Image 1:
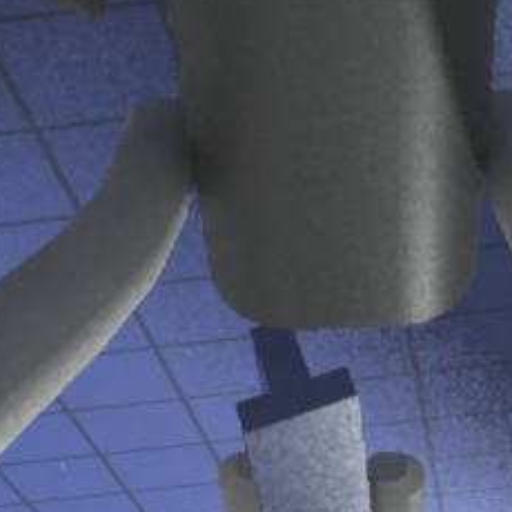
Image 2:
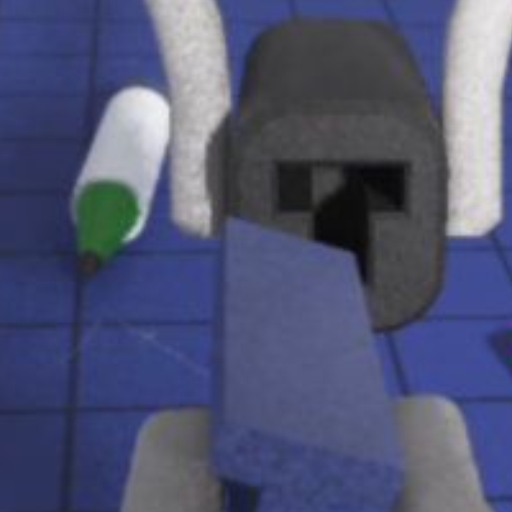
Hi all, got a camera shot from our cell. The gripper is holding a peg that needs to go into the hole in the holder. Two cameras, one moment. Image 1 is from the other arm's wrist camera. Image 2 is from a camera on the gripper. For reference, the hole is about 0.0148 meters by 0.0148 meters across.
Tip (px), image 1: x=284, y=367
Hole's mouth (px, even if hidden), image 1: x=346, y=212
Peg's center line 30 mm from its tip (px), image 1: x=308, y=495
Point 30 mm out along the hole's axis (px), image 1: x=353, y=374
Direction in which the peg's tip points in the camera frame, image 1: [-0.05, -0.71, -0.70]
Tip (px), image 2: x=271, y=294
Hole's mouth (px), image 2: x=340, y=227
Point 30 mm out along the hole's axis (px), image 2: x=349, y=324
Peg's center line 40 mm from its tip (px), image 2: x=284, y=478
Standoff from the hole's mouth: 26 mm
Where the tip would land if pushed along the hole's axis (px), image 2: x=274, y=215
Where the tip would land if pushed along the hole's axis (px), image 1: x=269, y=225

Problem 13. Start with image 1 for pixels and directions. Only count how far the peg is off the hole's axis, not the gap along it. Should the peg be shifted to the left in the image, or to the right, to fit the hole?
It should be shifted to the right.

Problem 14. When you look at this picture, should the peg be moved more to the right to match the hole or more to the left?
right

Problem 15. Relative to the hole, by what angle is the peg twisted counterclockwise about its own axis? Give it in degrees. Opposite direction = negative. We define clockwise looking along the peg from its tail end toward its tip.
-18

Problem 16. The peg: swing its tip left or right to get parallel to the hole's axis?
Right

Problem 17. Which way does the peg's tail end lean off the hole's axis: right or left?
Right

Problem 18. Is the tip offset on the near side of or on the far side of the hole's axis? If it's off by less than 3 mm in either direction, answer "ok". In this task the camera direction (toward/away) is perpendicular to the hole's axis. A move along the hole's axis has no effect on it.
ok

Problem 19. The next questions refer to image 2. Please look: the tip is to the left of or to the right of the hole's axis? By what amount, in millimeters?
Left, 8 mm

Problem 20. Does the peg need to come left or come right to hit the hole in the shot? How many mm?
Right, 8 mm
